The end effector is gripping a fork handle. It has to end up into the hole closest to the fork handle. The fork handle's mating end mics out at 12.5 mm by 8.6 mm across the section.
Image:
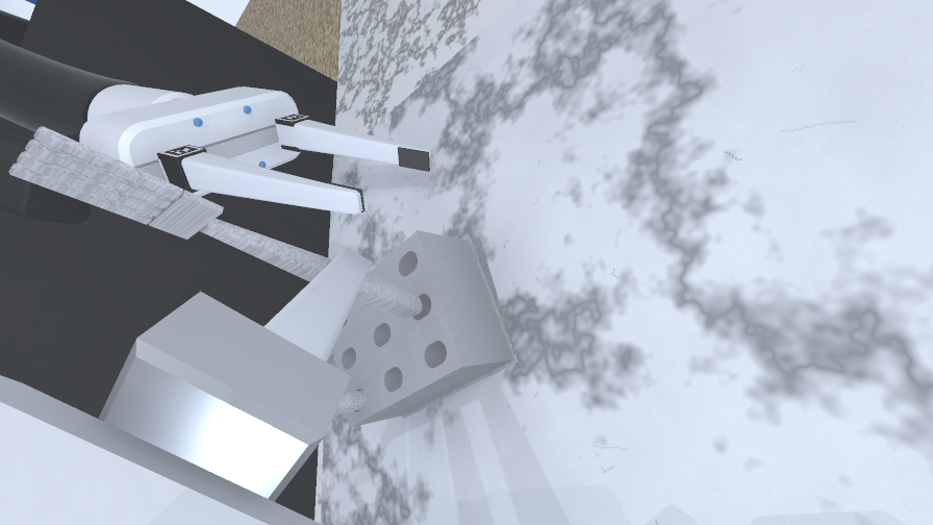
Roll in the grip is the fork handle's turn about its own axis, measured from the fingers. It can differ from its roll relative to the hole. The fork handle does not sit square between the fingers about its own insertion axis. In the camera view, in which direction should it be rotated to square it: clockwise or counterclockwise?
Counterclockwise
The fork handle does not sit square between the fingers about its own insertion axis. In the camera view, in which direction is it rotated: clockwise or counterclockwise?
Clockwise
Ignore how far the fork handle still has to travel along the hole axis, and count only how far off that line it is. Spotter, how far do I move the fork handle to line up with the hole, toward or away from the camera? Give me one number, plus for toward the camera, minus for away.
+1.2 mm
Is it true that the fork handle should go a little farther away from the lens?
No
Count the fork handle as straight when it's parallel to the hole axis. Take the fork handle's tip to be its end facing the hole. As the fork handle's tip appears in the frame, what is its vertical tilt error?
Tip tilted down
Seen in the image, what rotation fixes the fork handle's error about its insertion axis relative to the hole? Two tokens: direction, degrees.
anticlockwise 5.8
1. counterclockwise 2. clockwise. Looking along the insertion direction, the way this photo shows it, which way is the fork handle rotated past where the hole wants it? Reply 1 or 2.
2
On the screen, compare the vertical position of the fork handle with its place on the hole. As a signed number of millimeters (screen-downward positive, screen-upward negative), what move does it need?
-1.1 mm
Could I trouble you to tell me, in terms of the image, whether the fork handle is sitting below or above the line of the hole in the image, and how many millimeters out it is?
Below, 1.1 mm
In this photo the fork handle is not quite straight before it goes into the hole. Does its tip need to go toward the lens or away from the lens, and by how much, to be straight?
Toward the lens, 5.4°
